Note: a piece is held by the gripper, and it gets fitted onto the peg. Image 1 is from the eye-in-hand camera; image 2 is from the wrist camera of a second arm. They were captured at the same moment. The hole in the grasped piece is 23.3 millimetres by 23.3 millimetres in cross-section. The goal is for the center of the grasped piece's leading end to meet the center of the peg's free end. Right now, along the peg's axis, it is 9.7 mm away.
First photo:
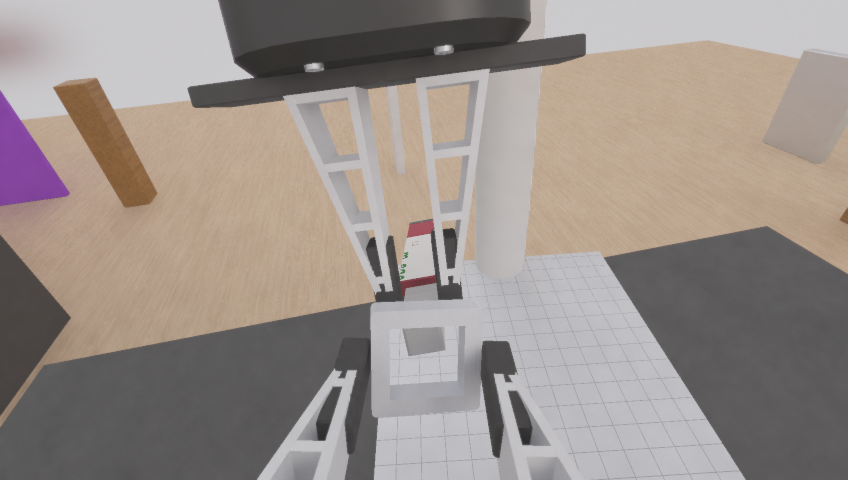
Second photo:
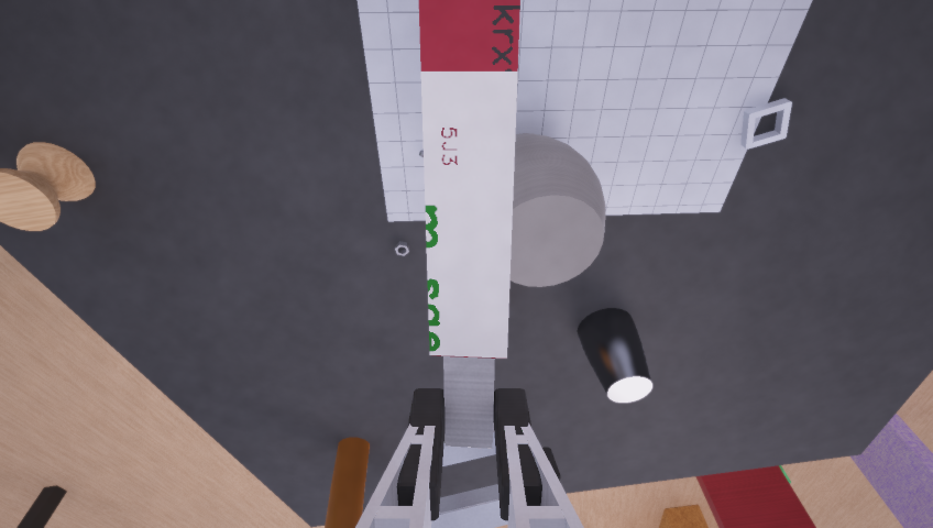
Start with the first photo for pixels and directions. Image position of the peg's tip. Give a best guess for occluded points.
(423, 338)
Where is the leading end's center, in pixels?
(423, 350)
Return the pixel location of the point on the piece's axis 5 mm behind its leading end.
(425, 357)
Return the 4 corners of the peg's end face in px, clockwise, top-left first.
(404, 326), (436, 321), (442, 349), (410, 355)
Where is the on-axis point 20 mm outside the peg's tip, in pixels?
(422, 372)
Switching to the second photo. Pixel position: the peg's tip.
(470, 433)
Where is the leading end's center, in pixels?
(471, 461)
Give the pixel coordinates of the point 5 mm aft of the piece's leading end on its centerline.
(474, 474)
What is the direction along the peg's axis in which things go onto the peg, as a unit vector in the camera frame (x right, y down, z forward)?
[0.00, -0.94, -0.33]
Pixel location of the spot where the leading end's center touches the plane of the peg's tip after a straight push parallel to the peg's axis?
(471, 436)
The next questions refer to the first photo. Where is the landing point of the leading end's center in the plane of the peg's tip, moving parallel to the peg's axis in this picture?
(424, 335)
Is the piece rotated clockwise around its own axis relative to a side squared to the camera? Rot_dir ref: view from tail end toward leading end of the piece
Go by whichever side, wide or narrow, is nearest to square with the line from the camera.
Yes
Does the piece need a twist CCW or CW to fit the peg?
It needs a 12° twist CCW.
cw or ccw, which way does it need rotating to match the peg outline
ccw
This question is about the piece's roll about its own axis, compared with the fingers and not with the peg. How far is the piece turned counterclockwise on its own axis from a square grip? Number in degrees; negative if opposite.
0
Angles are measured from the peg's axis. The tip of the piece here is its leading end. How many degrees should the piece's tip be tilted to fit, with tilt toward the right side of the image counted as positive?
8°
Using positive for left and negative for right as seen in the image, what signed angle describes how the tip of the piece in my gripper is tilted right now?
8°
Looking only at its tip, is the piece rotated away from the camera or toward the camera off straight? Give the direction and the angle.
Away from the camera, 7°
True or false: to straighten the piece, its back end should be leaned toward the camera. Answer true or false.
false
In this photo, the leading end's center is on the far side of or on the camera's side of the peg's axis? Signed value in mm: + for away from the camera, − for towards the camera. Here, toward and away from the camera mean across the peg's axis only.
-1
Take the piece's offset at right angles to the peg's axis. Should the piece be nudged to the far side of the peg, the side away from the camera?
Yes
